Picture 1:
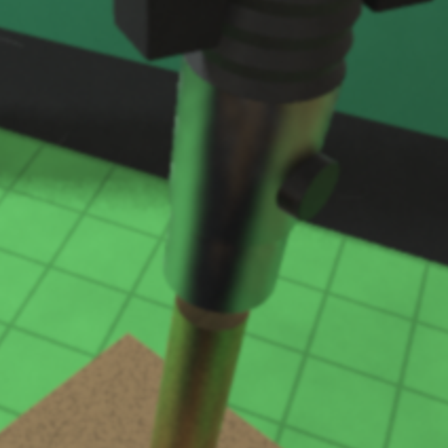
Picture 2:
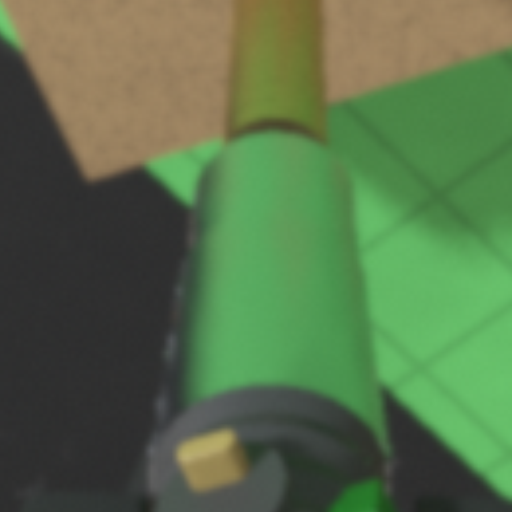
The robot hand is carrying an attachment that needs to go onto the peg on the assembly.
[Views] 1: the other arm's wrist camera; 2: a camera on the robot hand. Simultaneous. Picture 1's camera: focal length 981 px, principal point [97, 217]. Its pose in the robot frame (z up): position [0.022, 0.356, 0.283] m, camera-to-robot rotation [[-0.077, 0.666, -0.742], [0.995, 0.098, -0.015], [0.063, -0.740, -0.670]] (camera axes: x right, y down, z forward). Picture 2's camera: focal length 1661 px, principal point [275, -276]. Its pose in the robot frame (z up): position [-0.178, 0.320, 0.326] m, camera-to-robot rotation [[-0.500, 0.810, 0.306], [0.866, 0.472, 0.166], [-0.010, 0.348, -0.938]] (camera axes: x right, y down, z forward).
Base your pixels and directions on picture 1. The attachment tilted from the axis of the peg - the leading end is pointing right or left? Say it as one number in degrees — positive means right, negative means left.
0.0
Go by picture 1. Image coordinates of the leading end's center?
[219, 272]
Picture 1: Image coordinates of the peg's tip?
[212, 302]
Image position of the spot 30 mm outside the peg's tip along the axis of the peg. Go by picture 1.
[244, 149]
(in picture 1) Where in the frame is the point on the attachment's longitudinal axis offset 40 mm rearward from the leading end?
[266, 44]
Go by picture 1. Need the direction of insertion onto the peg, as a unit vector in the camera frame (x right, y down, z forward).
[-0.06, 0.74, 0.67]
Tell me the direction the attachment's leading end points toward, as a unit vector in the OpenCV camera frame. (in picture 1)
[-0.06, 0.74, 0.67]
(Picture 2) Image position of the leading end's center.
[274, 199]
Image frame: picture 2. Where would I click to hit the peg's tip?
[275, 163]
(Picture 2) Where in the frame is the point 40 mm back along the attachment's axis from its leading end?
[269, 494]
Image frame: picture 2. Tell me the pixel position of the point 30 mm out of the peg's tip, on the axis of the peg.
[271, 355]
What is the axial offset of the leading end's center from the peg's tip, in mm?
6.5 mm
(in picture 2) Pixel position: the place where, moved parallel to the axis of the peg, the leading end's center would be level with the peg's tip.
[275, 163]
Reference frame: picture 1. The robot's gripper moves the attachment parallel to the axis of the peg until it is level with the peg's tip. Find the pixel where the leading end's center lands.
[212, 302]
